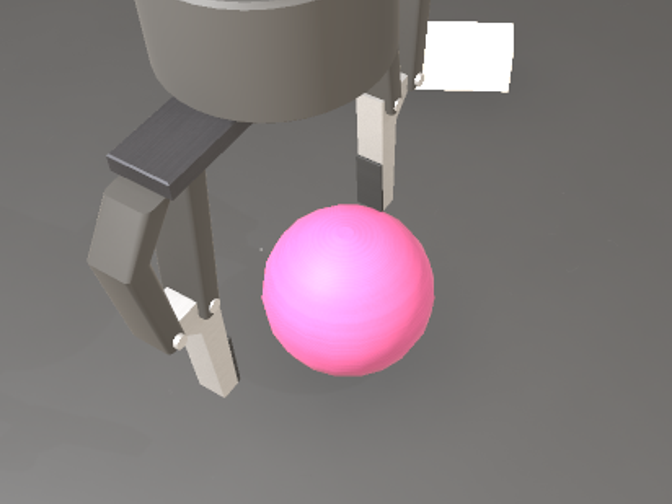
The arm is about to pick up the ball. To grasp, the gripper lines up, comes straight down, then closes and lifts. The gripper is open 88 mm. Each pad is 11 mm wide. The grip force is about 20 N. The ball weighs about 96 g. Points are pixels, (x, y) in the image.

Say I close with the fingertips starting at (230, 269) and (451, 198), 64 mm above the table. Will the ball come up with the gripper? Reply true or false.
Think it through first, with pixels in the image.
Way in: clear.
The fingers overlap it by 3 mm from their tips.
They meet a corner or a slope.
That's too steep for friction to hold.
Answer: false
